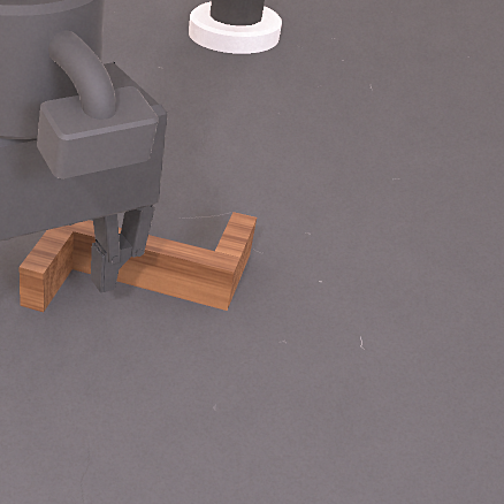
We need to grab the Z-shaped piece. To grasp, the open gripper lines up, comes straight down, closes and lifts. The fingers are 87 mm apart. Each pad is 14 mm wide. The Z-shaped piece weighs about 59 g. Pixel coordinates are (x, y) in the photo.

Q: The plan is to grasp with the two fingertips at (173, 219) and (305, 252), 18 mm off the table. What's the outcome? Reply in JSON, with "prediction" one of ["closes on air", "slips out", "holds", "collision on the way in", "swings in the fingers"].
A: {"prediction": "holds"}
